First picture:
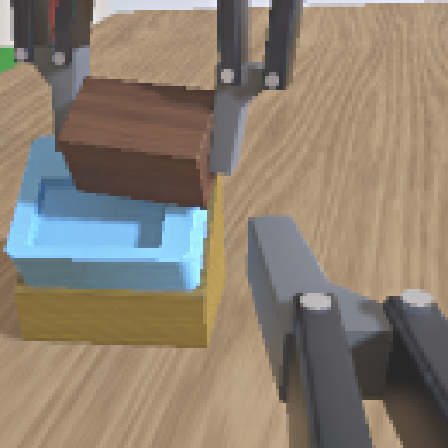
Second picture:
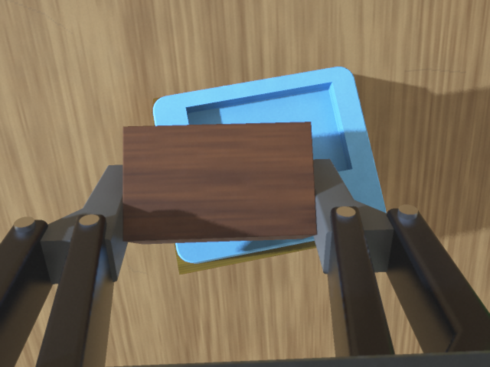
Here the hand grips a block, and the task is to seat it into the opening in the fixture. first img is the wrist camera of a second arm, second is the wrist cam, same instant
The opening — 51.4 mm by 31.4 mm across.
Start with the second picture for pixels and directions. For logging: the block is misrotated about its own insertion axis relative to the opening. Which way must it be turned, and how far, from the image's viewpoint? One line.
counterclockwise 9 degrees
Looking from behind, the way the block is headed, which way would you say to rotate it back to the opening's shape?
Counterclockwise.
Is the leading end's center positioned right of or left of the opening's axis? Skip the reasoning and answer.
left
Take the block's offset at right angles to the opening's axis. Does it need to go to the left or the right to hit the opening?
right
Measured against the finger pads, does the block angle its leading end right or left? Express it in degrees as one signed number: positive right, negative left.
0
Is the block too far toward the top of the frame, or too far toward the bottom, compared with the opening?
Too far toward the bottom
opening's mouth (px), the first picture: [98, 210]
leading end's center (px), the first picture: [152, 168]
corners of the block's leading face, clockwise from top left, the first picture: [102, 129], [226, 145], [206, 210], [77, 191]
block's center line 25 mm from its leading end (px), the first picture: [140, 124]
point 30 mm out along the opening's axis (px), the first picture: [78, 162]
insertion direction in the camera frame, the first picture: [0.17, 0.51, 0.85]
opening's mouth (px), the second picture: [268, 138]
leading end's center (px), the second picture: [221, 194]
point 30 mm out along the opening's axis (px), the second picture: [277, 110]
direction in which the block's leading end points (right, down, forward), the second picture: [-0.03, 0.15, 0.99]
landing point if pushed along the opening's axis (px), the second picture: [222, 196]
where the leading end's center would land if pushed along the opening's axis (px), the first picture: [154, 175]
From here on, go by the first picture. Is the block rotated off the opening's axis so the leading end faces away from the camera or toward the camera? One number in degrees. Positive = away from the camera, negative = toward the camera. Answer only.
-1
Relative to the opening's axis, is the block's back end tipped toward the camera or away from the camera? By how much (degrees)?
away, 1°
